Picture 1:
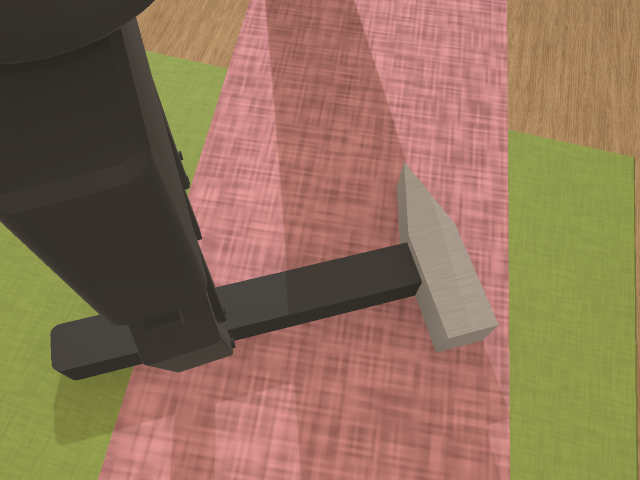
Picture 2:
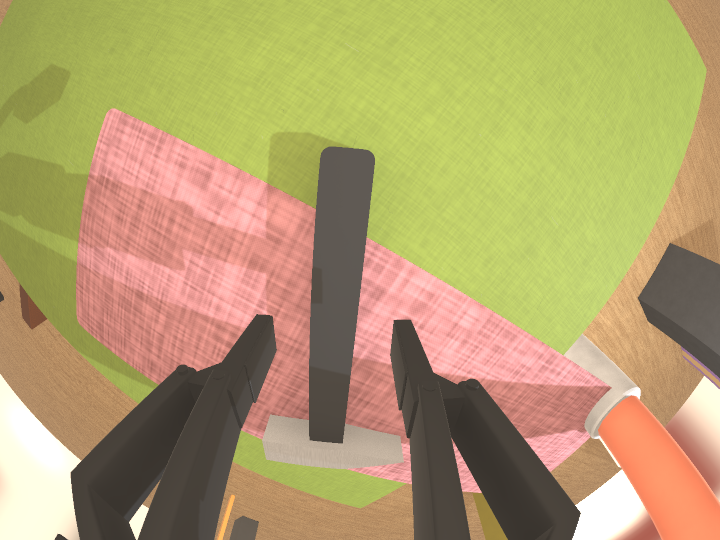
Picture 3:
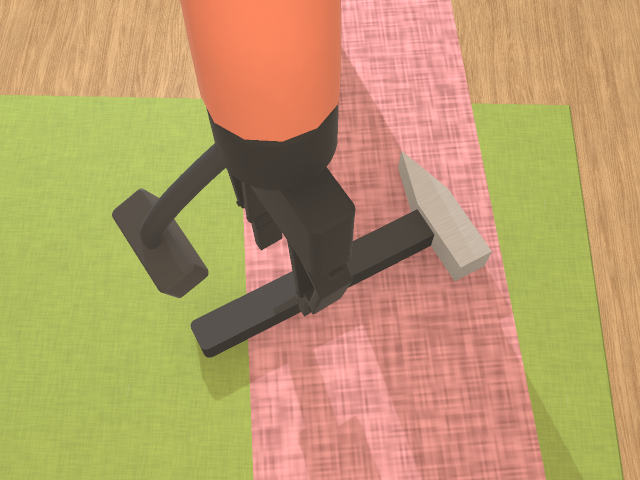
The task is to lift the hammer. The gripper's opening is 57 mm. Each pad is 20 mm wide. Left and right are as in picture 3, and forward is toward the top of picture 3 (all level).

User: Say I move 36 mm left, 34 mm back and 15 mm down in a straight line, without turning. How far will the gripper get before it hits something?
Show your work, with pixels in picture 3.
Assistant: Path of the gripper's tip: (290, 272) to (244, 320)
Height above the table: 54 mm to 39 mm
Nothing is in the way.
Answer: All the way
